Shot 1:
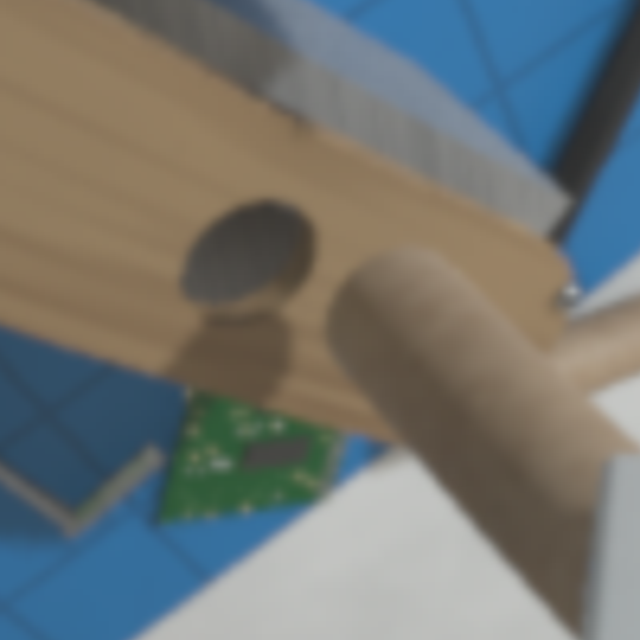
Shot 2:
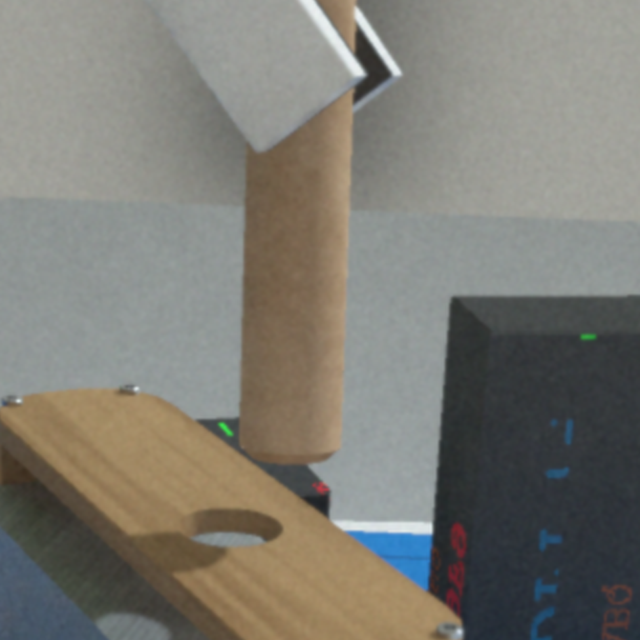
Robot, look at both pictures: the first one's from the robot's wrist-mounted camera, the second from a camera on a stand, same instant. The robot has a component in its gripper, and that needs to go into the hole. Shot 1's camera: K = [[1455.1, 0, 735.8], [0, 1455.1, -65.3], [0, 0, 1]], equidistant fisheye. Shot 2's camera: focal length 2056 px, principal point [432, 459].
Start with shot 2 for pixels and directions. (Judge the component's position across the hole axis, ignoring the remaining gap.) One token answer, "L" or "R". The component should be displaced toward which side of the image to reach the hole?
L
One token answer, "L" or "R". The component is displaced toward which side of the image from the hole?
R
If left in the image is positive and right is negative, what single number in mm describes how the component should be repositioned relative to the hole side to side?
+9.2 mm
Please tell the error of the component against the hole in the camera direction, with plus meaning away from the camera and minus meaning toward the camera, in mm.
-3.5 mm
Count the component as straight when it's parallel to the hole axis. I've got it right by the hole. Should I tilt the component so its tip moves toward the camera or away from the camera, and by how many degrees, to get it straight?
Tip away from the camera, 9°
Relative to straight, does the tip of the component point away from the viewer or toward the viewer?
toward
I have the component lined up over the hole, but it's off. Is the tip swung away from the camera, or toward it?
Toward the camera.
